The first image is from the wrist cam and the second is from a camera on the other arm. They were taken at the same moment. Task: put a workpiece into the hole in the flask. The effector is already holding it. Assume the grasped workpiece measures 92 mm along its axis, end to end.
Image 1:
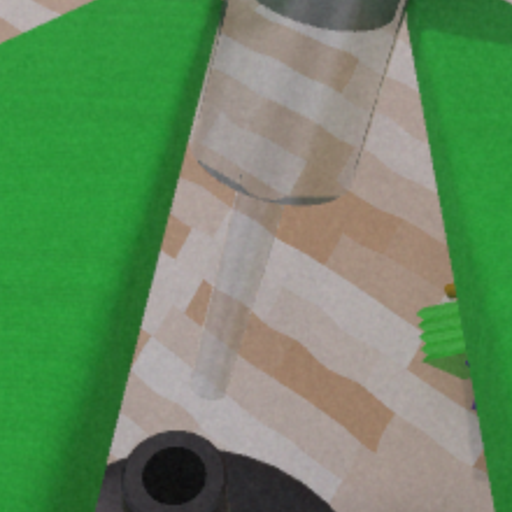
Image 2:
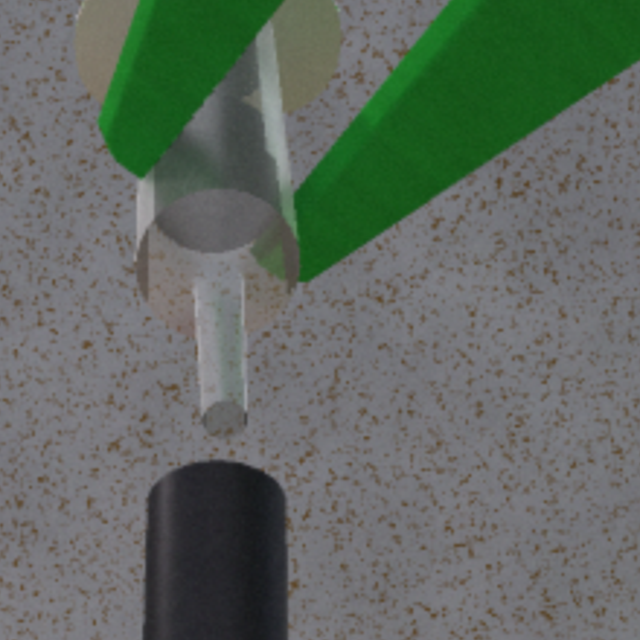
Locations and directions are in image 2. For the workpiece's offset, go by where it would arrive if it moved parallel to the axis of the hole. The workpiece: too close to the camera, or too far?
Too far

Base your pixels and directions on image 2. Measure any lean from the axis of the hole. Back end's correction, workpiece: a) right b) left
a

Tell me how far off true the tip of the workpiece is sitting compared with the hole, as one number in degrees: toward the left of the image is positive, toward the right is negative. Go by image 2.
-2°

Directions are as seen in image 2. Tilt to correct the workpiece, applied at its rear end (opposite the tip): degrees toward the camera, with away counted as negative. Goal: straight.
19°

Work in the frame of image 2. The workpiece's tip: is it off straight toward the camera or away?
Toward, by 19°.

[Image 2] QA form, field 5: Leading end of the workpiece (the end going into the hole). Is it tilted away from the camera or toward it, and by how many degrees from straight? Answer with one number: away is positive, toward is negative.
-19°
